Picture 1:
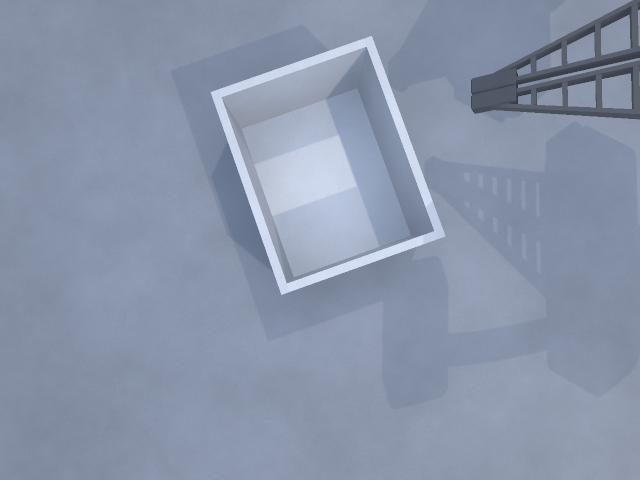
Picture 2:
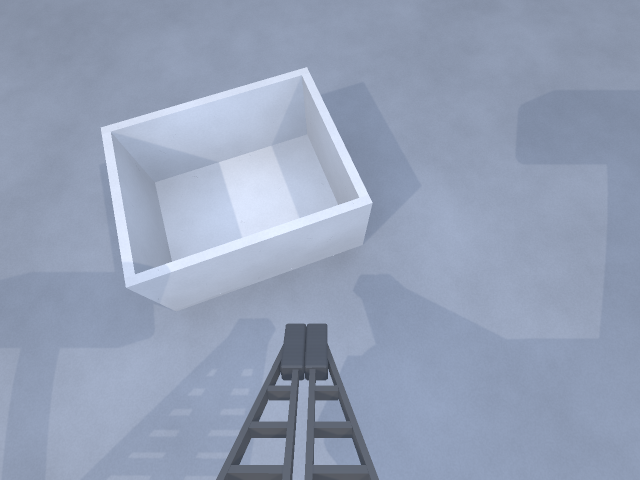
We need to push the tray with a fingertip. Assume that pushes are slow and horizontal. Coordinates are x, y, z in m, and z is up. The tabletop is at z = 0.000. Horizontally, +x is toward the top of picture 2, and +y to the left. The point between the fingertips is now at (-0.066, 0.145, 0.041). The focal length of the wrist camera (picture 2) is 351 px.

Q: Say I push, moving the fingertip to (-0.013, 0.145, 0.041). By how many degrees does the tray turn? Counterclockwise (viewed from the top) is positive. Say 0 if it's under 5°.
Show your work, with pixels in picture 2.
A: The push goes from (306, 329) to (307, 200).
In picture 2, it goes mostly up.
The center of mass is at (243, 195). Projected to the push's height, it's at (231, 169).
The push's line passes right of the center of mass.
Pushing up, right of the center of mass, turns it counterclockwise.
Answer: 13

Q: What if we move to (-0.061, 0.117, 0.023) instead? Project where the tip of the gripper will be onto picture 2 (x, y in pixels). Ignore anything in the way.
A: (376, 323)

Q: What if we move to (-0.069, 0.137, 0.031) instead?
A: (328, 341)

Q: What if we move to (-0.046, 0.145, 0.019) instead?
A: (310, 289)
